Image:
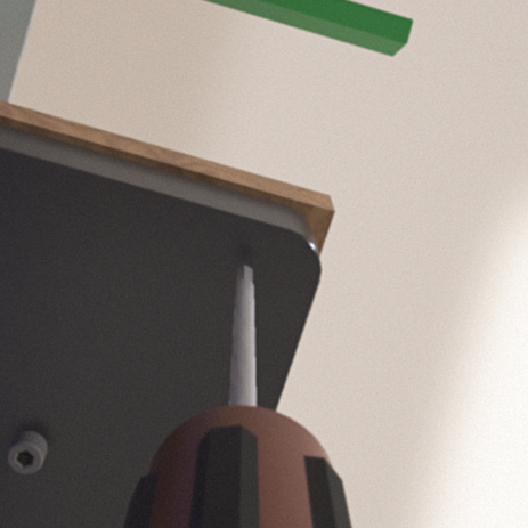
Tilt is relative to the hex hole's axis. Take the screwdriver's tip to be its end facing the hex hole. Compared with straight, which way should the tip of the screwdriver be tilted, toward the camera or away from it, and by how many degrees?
Toward the camera, 4°

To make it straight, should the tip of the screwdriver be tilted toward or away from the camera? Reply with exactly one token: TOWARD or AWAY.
TOWARD

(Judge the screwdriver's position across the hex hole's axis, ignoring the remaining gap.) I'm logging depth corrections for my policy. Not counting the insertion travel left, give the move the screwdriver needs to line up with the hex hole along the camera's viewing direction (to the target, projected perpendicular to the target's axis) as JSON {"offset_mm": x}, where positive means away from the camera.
{"offset_mm": 48.9}

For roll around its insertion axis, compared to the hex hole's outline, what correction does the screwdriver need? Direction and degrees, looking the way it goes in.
Clockwise 16°

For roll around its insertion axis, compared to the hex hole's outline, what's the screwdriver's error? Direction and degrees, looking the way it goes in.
Counterclockwise 16°

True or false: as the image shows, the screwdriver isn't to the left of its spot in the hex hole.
True
